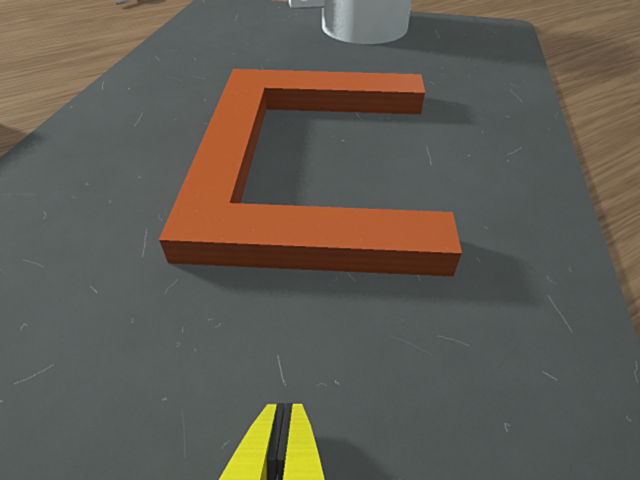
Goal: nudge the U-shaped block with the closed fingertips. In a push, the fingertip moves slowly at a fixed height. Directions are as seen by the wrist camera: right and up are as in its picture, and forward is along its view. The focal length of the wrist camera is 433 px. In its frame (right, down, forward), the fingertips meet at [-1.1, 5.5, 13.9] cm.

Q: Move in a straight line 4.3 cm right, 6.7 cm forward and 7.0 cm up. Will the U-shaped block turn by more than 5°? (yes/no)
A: yes

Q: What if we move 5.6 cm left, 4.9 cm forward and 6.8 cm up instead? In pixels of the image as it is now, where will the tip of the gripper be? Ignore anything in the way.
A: [163, 209]

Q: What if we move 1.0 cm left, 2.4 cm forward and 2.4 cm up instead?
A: [262, 322]

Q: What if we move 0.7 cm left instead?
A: [262, 411]
